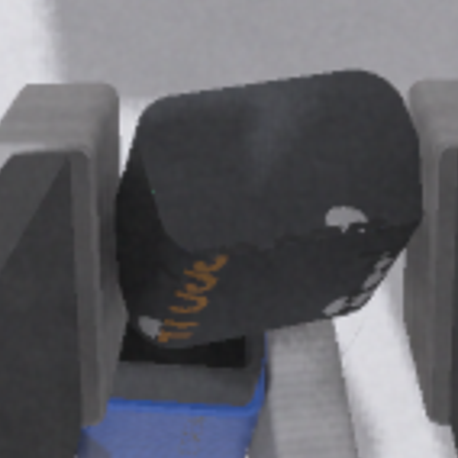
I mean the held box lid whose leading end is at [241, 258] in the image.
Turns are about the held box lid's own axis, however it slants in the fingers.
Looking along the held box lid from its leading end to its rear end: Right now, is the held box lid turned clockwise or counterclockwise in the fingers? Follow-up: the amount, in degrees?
clockwise, 17°
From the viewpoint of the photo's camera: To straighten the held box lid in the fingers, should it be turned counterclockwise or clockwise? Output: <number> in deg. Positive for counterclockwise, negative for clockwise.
-17
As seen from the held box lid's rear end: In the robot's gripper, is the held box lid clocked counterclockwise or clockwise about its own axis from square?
counterclockwise
